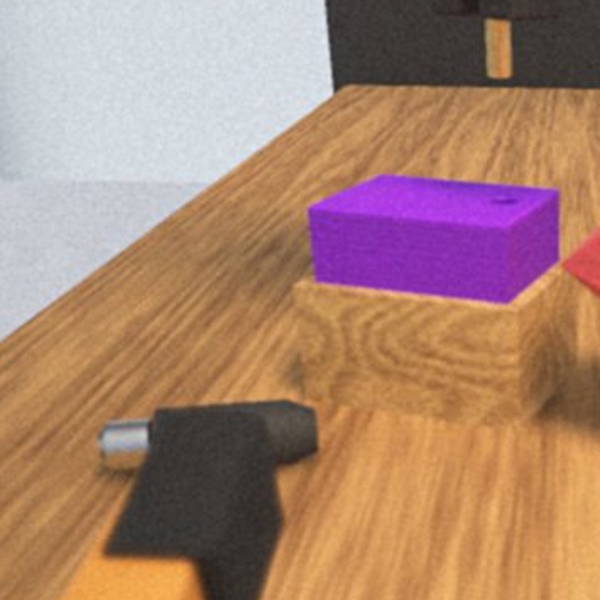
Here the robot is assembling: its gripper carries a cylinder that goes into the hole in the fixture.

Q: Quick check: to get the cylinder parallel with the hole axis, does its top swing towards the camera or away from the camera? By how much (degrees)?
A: away, 7°

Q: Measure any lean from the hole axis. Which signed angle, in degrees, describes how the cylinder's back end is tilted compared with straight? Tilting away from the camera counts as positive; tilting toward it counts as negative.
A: -7°

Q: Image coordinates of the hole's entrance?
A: [502, 200]

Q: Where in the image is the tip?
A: [499, 74]

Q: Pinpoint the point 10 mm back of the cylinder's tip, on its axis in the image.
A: [498, 37]

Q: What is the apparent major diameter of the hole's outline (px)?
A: 28 px

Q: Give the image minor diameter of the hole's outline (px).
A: 7 px

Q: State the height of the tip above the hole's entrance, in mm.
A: 34.8 mm

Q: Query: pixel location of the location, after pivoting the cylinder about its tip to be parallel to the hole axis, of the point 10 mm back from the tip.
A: [498, 36]

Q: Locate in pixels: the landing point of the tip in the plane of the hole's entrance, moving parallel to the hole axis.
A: [502, 200]
